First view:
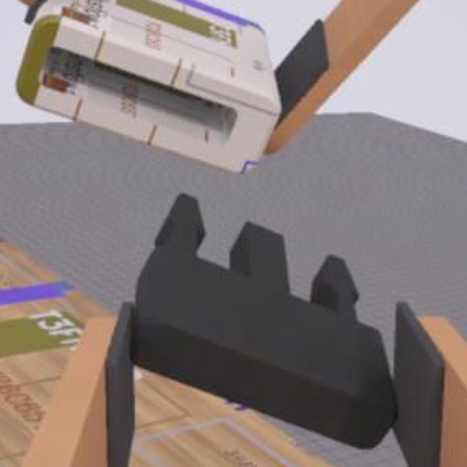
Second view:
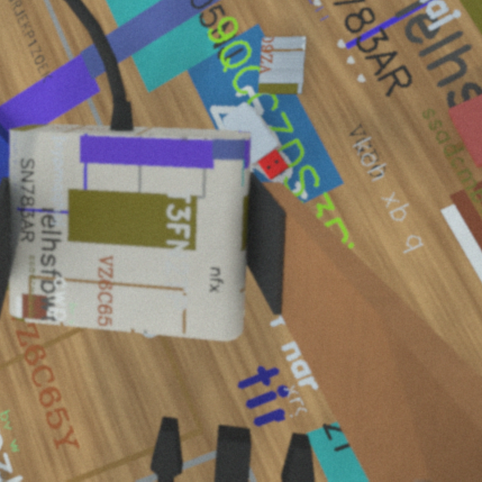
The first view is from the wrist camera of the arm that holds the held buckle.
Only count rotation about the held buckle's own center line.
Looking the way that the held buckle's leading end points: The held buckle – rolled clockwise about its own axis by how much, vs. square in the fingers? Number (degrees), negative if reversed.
24.9
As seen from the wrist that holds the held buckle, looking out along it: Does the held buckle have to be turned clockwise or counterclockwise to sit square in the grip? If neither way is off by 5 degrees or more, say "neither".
counterclockwise
